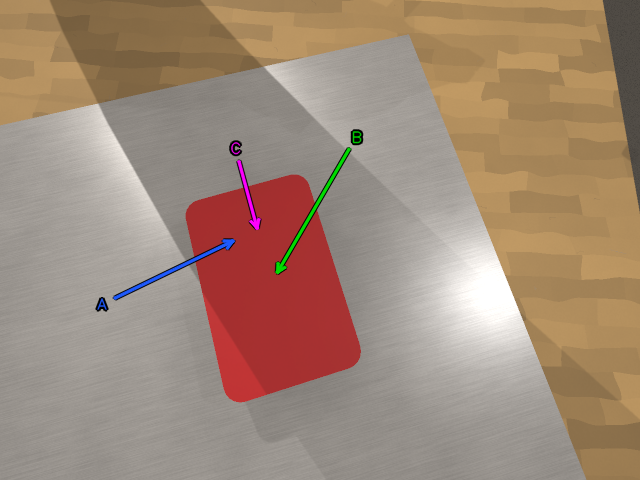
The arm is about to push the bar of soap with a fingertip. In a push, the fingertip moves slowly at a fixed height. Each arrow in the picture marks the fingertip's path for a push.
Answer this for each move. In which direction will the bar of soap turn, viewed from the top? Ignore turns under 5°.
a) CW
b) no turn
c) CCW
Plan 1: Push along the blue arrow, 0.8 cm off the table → a
